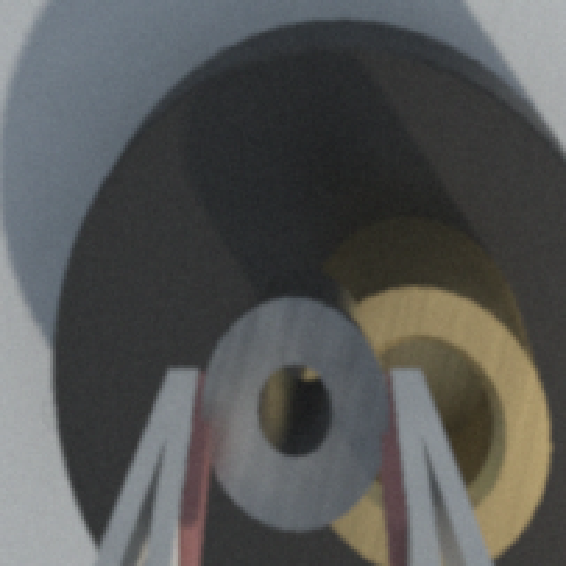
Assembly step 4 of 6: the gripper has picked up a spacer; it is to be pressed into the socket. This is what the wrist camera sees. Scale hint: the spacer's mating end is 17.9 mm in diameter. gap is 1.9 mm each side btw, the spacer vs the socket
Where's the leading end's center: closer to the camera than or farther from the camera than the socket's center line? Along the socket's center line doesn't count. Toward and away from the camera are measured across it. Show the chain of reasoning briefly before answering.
Leading end at [304, 339], socket at [422, 428]
Gap along the axis ≈ 5.8 mm
Pushed straight in, it lands at [306, 316]
Its miss has a component of 107.2 px closer to the camera
Scale that way ≈ 7.45 px/mm
Offset = 107.2 / 7.45 = 14.4 mm
=> Closer
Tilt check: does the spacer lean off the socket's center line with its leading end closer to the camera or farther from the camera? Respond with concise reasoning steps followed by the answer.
Leading end at [304, 339]
20 mm back along its center line: [294, 409]
If it were straight, that would be at [295, 434]
The difference has a component of 23.8 px closer to the camera
At about 9.0 px/mm, that's 23.8 / 9.0 = 2.6 mm
Its rear end leans asin(2.6 / 20) = 7° that way, so its leading end points farther from the camera
=> Farther
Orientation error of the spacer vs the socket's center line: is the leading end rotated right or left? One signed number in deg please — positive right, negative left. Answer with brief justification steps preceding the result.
Leading end at [304, 339]
20 mm back along its center line: [294, 409]
If it were straight, that would be at [295, 434]
The difference has a component of 0.7 px left
At about 7.8 px/mm, that's 0.7 / 7.8 = 0.1 mm
Its rear end leans asin(0.1 / 20) = 0° that way
=> 0
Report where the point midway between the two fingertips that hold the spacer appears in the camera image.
[294, 394]
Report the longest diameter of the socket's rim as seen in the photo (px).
166 px
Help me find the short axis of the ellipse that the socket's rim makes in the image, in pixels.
142 px
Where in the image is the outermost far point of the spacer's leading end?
[303, 413]
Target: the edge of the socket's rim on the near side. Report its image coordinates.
[421, 347]
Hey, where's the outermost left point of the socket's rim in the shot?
[350, 425]
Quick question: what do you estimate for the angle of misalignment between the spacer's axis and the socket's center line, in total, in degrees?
8°
